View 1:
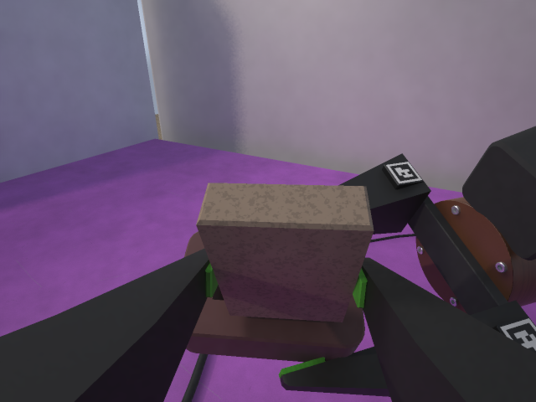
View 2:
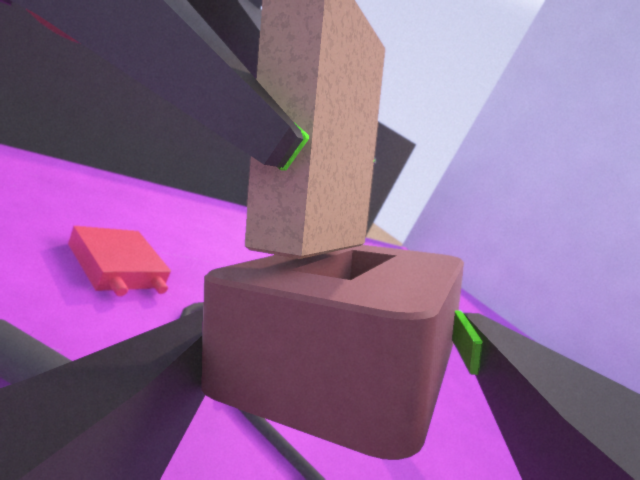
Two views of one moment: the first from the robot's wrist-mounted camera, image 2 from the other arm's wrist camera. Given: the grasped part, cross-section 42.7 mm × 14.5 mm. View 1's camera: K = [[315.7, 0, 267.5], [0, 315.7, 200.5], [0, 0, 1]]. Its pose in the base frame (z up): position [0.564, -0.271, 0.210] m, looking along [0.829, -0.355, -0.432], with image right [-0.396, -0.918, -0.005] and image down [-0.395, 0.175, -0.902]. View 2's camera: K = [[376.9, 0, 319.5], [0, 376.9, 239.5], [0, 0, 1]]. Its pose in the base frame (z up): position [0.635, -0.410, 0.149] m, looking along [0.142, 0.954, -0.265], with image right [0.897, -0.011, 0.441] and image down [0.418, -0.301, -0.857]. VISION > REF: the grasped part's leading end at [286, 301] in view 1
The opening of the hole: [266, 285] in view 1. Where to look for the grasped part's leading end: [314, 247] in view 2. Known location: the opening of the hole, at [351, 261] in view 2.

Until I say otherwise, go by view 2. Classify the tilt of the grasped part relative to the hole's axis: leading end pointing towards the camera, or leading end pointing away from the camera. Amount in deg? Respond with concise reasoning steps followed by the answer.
If it were straight, the grasped part would be seen about 81° from end-on
It's seen about 83° from end-on
Its back end leans 83 - 81 = 2° away from the camera, so its leading end points towards the camera
Answer: towards, 2°
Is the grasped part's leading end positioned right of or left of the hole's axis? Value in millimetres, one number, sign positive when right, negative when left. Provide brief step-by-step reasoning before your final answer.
Leading end at [314, 247], hole at [351, 261]
Gap along the axis ≈ 3.9 mm
Pushed straight in, it lands at [313, 262]
Its miss has a component of 38.6 px left
Scale that way ≈ 3.64 px/mm
Offset = 38.6 / 3.64 = 10.6 mm
Answer: -10.6
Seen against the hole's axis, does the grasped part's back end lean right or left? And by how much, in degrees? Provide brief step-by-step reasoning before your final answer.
Leading end at [314, 247]
50 mm back along its center line: [332, 53]
If it were straight, that would be at [326, 51]
The difference has a component of 5.7 px right
At about 3.95 px/mm, that's 5.7 / 3.95 = 1.4 mm
Its back end leans asin(1.4 / 50) = 2° that way, so its leading end points left
Answer: right, 2°
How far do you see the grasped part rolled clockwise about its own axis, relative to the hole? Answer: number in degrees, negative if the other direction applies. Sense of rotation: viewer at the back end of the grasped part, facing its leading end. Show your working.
Across its leading end, its midline runs from [293, 244] to [335, 251]
Matched to the hole, that would run from [293, 244] to [335, 251]
So it's rolled about 0°
Answer: 0
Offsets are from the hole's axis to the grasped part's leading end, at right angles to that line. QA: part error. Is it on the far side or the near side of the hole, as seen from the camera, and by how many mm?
Near side, 4.9 mm
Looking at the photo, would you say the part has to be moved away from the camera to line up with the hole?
Yes
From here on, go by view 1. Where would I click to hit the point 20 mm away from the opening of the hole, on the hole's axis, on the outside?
[265, 262]
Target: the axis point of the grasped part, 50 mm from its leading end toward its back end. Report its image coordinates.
[284, 226]
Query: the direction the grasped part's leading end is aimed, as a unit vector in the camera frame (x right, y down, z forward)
[0.05, 0.66, 0.75]
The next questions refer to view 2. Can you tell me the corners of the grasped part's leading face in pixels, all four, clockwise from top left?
[249, 250], [323, 240], [360, 245], [299, 258]
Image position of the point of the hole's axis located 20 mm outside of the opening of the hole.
[357, 190]
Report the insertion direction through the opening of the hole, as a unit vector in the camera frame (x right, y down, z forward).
[-0.06, 0.99, 0.13]
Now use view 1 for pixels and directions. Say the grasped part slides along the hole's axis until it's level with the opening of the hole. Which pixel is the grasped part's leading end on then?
[285, 305]
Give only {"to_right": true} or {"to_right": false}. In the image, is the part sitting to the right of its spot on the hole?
{"to_right": true}
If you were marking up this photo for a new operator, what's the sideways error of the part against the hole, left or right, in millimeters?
Right, 8.0 mm
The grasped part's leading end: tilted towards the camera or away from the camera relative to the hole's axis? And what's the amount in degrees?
towards, 1°
